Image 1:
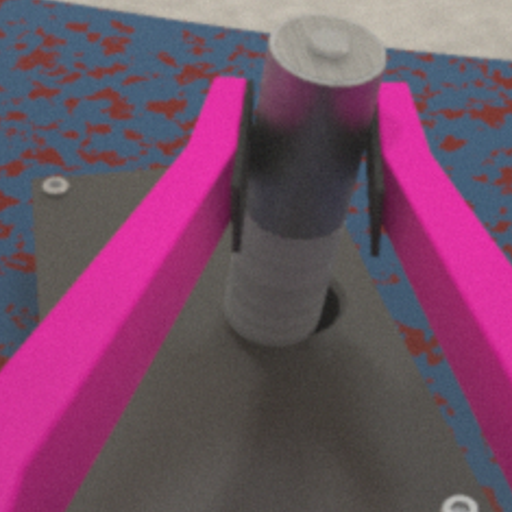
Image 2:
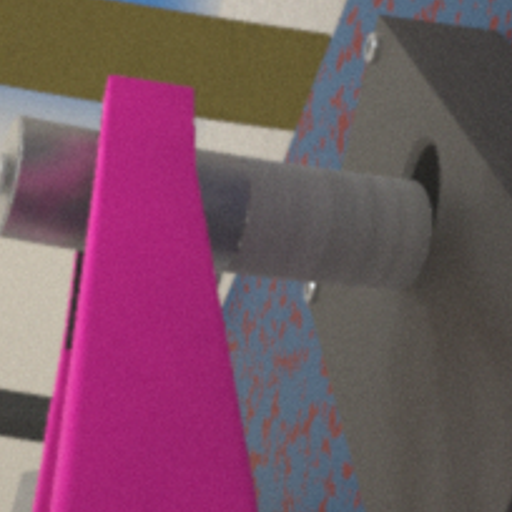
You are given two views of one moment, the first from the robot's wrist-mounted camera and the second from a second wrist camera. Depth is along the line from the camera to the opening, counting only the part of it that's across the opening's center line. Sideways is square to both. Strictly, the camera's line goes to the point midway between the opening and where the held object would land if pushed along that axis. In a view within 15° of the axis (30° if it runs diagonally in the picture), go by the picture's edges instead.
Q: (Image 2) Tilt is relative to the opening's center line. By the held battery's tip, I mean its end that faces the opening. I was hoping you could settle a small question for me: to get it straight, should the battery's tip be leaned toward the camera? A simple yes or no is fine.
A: Yes

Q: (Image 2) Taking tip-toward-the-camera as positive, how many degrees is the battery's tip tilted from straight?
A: -11 degrees
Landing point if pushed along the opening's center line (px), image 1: [271, 316]
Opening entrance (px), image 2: [417, 199]
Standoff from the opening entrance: 1.7 mm
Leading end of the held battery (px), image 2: [404, 236]

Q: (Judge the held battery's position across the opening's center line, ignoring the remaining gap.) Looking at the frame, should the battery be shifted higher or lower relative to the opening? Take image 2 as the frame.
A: Higher

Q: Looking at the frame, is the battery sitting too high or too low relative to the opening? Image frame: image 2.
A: Too low
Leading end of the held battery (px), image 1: [271, 310]
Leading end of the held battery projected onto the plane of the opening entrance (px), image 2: [414, 236]

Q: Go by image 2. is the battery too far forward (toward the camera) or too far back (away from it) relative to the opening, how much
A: too far forward, 1.3 mm

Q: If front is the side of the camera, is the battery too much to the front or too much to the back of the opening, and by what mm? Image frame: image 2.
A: Too much to the front, 1.3 mm.
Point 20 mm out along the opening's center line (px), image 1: [293, 223]
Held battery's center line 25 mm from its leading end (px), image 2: [261, 218]
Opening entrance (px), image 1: [292, 300]
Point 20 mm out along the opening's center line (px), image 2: [298, 186]
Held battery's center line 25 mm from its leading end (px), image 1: [290, 224]
